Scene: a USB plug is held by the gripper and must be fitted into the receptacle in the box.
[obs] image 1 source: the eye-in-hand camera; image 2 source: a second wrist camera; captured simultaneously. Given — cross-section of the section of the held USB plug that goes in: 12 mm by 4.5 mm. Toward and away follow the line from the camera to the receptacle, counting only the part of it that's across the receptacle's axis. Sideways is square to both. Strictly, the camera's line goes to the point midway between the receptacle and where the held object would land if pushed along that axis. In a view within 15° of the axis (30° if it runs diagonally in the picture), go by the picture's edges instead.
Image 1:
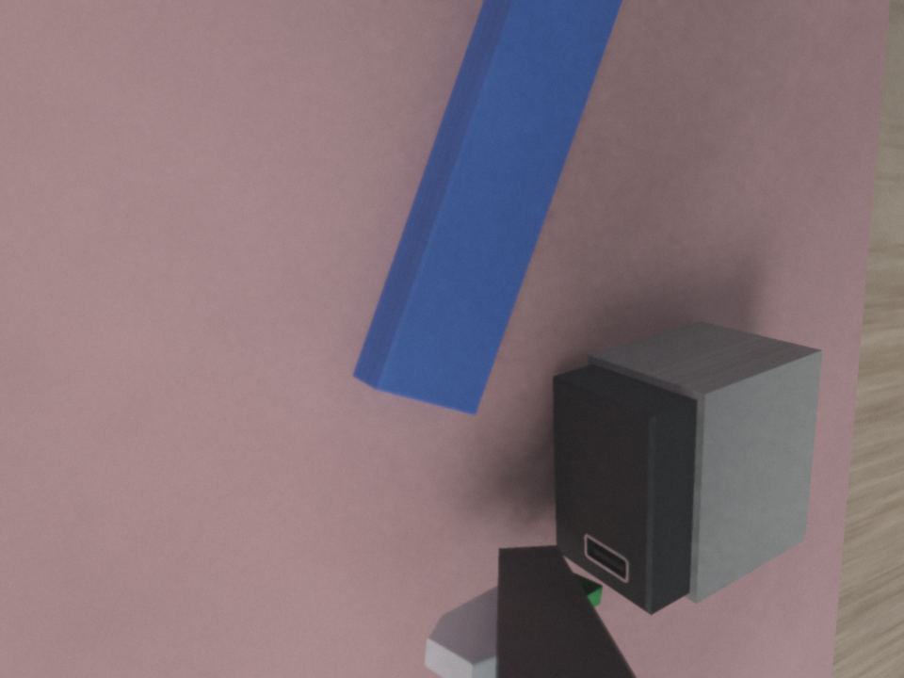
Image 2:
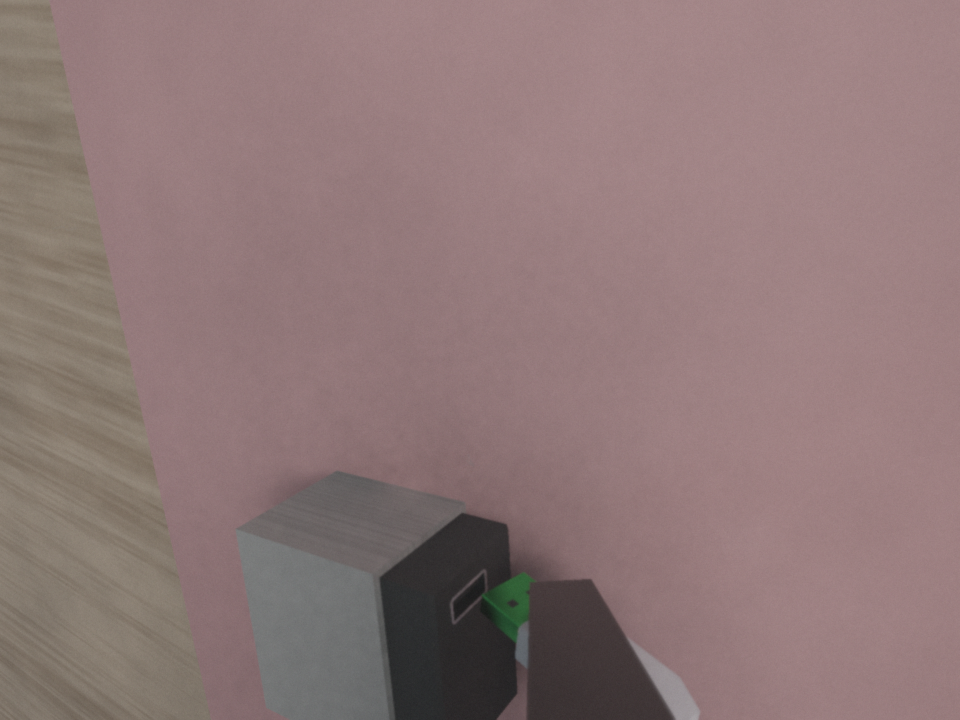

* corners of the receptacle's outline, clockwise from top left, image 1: (586, 536), (626, 561), (626, 580), (586, 554)
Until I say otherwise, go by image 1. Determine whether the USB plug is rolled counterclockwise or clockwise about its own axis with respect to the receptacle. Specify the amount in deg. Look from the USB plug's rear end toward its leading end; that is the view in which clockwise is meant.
0 degrees
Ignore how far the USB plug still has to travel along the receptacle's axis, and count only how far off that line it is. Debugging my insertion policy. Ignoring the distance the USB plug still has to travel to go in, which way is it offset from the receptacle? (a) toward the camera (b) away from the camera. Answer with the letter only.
b
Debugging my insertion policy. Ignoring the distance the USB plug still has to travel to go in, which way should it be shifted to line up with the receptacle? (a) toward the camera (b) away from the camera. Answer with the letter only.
a
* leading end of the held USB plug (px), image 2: (501, 591)
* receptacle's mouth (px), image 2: (469, 596)
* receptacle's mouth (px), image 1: (605, 557)
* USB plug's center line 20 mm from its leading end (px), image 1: (526, 616)
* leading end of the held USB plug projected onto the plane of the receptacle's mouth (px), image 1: (604, 570)
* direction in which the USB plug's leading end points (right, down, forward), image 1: [0.65, -0.07, 0.76]
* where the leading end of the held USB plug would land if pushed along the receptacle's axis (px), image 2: (469, 581)
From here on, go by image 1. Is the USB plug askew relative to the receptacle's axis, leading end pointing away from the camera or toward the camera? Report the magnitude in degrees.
away, 19 degrees
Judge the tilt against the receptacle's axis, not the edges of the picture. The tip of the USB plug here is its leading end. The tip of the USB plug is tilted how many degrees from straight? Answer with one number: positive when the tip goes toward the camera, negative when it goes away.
-19°
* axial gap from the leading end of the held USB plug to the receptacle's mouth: 8.0 mm
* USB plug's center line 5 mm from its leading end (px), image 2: (518, 604)
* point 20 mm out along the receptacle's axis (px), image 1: (536, 591)
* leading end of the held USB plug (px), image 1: (578, 583)
